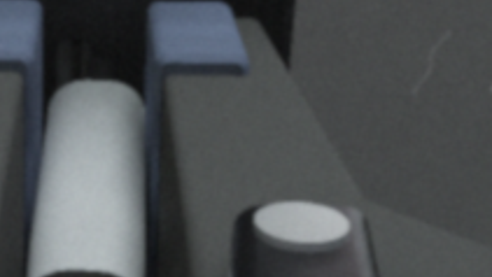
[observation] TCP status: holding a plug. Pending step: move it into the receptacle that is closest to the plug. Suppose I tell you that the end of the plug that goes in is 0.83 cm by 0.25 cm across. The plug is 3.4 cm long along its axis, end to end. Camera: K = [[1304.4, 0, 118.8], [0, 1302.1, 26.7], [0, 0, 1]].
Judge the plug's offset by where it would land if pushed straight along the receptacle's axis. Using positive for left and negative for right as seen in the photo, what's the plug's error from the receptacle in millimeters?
-2.5 mm

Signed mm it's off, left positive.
-2.5 mm

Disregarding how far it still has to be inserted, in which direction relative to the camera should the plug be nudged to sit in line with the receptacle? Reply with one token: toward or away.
toward

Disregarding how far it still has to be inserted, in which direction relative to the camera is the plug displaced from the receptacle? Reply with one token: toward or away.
away
